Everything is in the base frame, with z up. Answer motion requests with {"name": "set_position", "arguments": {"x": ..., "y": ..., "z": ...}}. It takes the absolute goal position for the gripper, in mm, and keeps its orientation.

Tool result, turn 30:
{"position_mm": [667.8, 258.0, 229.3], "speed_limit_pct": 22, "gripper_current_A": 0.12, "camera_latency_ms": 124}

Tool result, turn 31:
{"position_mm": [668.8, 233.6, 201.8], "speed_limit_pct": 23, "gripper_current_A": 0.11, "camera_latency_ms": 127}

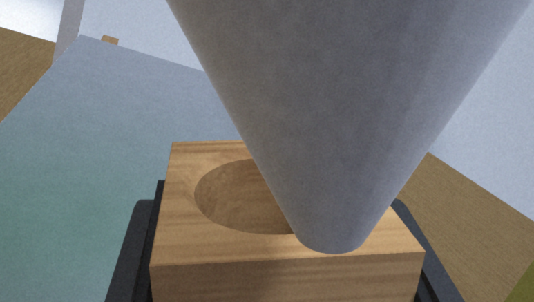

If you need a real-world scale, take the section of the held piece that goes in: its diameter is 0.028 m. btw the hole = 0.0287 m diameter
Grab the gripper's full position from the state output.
[668.8, 233.6, 201.8]
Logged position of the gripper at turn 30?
[667.8, 258.0, 229.3]
